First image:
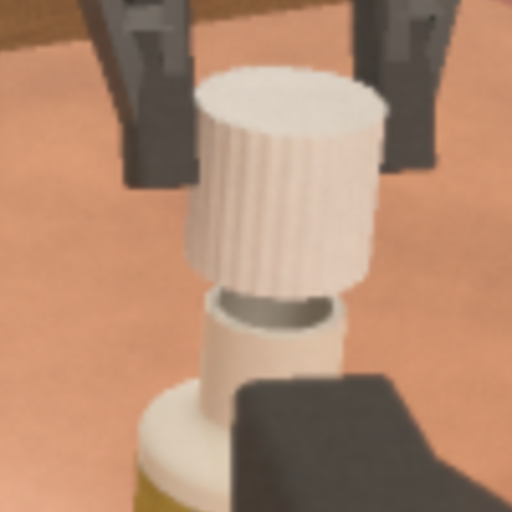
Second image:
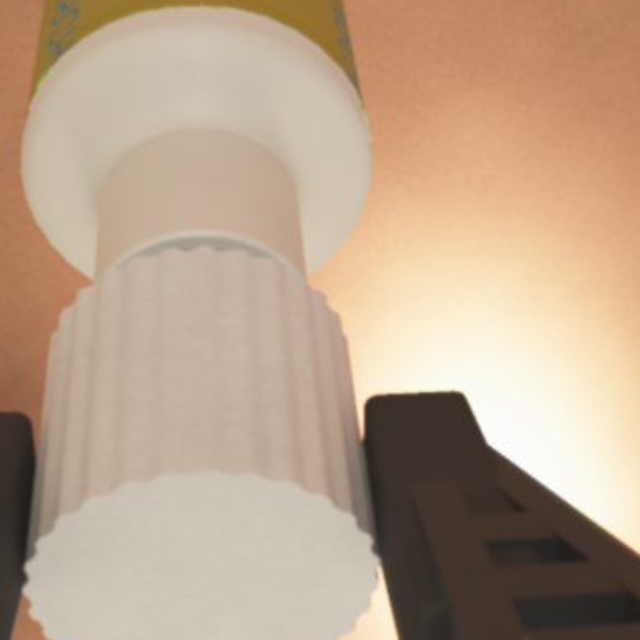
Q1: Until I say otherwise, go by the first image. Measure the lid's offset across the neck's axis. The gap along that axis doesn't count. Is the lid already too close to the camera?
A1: No
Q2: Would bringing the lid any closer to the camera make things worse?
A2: No
